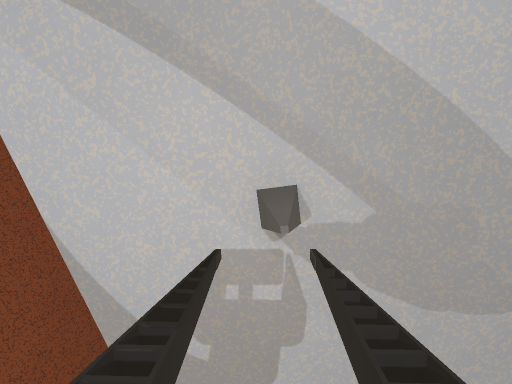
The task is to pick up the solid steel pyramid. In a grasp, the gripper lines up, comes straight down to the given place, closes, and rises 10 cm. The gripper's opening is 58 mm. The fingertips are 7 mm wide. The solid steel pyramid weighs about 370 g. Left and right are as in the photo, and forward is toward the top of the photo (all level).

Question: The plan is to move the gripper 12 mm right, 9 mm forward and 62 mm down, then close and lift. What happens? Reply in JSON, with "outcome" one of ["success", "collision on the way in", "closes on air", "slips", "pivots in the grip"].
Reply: {"outcome": "success"}

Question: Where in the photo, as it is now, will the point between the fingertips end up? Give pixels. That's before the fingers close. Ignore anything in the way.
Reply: (278, 214)

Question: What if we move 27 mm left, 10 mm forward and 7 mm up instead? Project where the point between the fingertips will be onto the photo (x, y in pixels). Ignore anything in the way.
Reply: (222, 243)

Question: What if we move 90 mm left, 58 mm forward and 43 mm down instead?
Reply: (154, 161)

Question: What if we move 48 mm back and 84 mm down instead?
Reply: (264, 260)

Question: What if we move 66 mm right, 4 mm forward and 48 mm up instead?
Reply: (418, 298)
